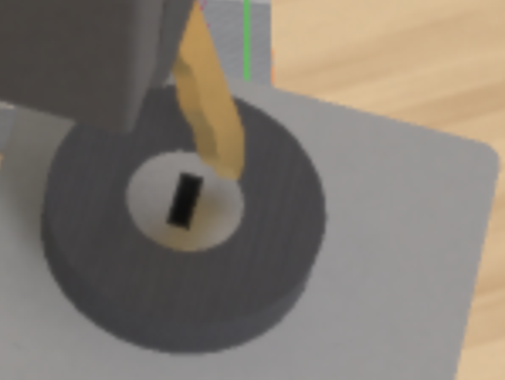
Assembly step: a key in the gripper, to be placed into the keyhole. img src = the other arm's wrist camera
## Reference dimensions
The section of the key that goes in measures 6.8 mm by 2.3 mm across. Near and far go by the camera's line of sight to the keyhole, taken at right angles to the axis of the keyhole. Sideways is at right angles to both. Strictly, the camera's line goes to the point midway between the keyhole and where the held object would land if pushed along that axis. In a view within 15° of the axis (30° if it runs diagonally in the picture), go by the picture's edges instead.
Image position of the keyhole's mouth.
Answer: [184, 200]

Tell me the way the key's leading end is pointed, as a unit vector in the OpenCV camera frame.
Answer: [0.39, 0.55, 0.74]

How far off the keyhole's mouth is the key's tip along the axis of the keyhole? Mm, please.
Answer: 3 mm

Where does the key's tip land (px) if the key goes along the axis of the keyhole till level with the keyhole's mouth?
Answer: [226, 187]

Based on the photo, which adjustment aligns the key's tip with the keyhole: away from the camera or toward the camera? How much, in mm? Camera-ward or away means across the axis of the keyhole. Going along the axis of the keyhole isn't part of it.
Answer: Toward, 3 mm

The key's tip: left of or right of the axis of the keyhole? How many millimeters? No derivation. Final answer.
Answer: Right, 4 mm

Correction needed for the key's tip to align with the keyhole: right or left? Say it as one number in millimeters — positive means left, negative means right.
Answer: +4

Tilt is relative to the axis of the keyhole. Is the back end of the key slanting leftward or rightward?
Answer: It slants leftward.

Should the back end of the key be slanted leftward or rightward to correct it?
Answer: It should be slanted rightward.
